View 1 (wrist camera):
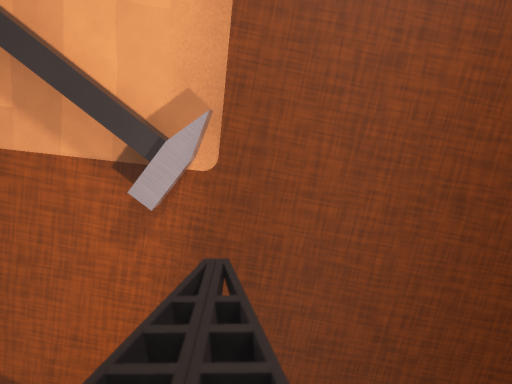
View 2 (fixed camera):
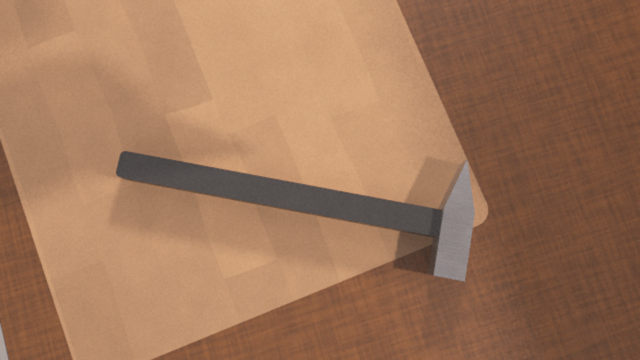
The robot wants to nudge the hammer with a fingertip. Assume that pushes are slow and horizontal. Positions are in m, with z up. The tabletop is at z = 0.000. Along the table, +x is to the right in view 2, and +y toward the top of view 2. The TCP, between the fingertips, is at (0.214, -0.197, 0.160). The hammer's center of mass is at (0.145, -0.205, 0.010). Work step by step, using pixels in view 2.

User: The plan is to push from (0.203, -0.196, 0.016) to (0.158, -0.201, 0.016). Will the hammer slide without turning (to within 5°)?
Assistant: Center of mass: (425, 224)
Path: (513, 211) to (447, 217)
Looking along the push, its line passes 0.003 m right of the center of mass.
That leaves almost no lever to turn it.
Answer: Yes
